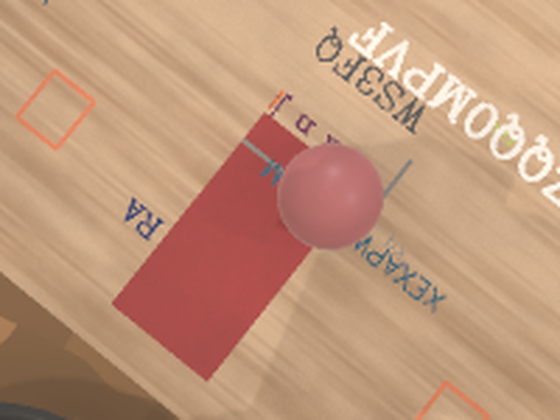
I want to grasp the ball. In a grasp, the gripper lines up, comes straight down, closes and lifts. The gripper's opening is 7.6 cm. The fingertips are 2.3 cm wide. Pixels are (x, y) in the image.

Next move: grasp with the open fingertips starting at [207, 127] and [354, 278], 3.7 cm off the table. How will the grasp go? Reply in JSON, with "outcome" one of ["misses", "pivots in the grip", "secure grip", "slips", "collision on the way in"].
{"outcome": "slips"}
